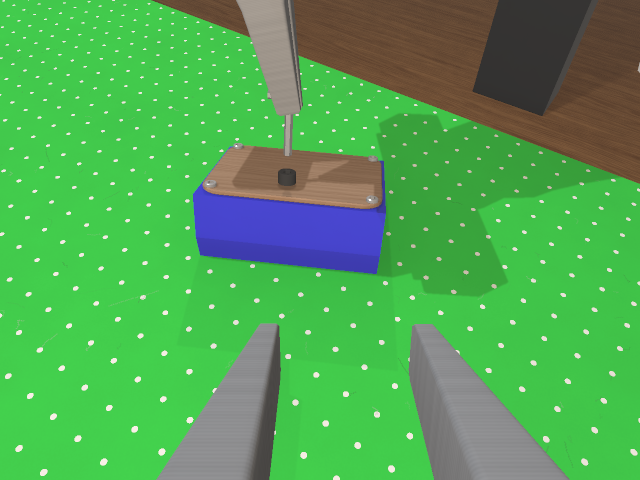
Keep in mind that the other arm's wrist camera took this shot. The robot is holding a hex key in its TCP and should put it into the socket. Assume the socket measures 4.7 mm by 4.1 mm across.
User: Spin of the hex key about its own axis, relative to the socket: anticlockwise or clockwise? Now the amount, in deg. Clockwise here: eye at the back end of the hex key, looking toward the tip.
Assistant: Unclear from this view: somewhere between 34° clockwise and 22° anticlockwise. A closer look or another angle would help.
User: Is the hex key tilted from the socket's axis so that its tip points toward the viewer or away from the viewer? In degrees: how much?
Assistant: 0°
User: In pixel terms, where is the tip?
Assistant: [287, 155]
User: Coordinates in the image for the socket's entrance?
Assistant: [287, 171]
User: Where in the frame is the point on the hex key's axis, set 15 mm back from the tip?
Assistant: [288, 127]
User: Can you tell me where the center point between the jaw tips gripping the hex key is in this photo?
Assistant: [290, 112]
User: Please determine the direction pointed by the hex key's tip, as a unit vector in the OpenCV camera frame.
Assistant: [-0.06, 0.86, 0.50]
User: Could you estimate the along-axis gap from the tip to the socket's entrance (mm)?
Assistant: 9.2 mm
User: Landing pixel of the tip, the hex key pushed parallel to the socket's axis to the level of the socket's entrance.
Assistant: [287, 171]
